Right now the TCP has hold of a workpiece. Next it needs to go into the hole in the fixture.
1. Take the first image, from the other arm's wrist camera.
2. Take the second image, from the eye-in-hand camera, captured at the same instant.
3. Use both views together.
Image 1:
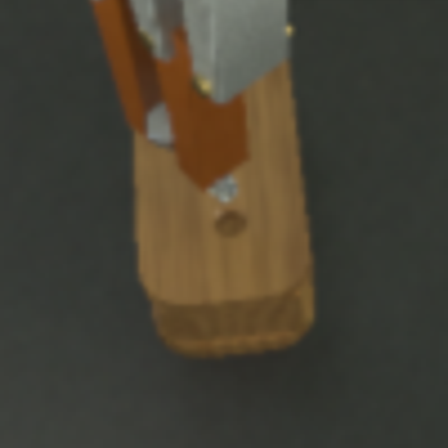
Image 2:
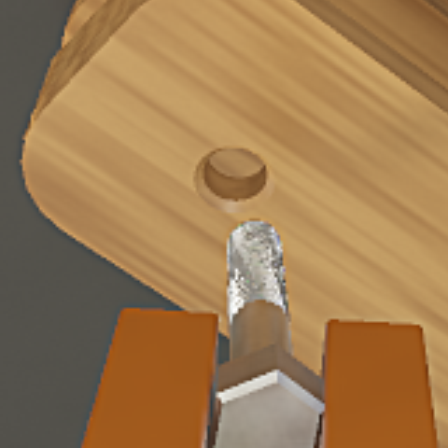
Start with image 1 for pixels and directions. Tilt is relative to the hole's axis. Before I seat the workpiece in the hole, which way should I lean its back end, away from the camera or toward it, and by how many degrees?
Away from the camera, by 5 degrees.
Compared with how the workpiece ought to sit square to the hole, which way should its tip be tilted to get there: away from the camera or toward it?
Toward it
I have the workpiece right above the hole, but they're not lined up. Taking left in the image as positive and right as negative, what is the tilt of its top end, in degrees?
17°
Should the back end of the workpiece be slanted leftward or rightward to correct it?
It should be slanted rightward.
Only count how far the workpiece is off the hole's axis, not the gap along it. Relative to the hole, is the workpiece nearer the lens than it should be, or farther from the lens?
Farther
